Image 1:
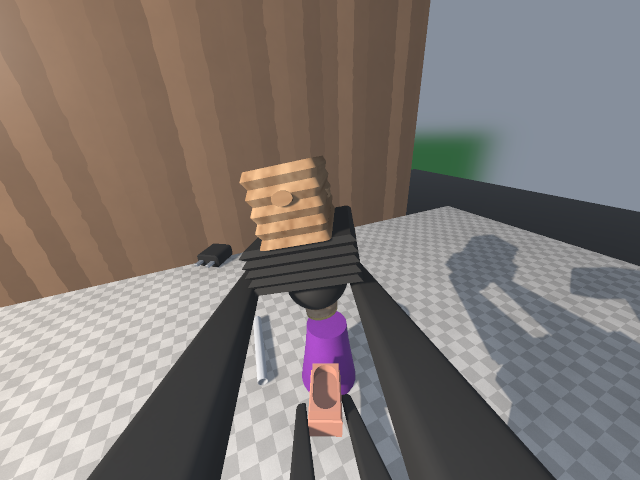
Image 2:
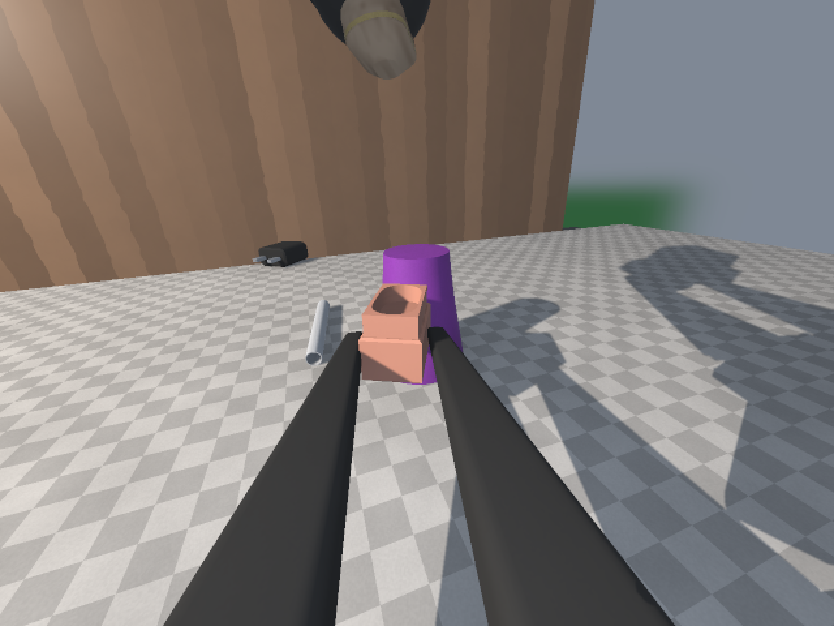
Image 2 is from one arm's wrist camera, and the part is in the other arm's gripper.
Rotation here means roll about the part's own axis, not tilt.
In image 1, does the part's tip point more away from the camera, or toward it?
away
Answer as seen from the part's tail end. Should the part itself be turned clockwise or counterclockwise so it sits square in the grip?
counterclockwise
